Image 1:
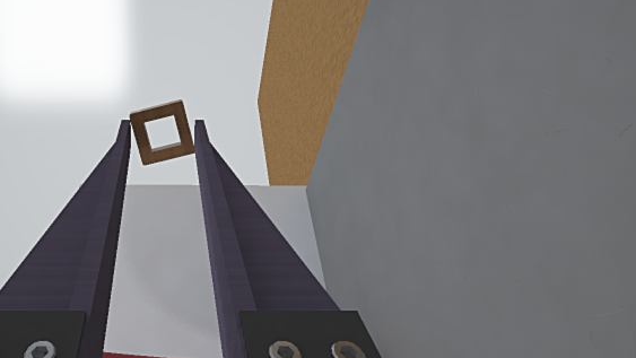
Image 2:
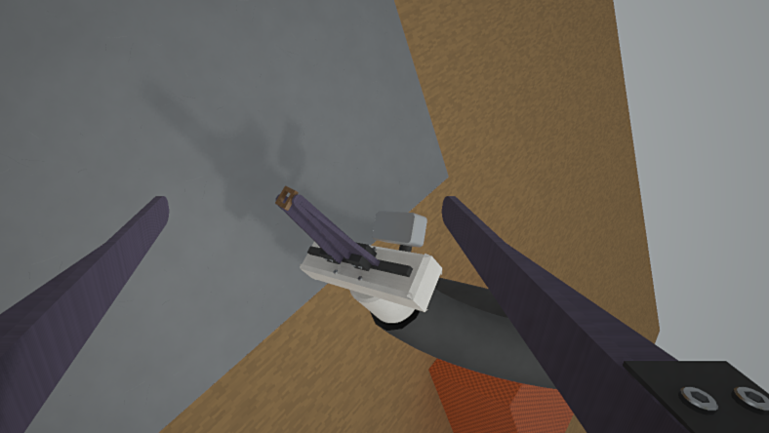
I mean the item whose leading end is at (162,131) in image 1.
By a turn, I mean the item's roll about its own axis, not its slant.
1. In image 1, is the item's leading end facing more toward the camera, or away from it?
away
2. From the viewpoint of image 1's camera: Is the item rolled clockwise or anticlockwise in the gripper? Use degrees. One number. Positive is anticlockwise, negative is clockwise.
14.5
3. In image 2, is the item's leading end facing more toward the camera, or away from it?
toward
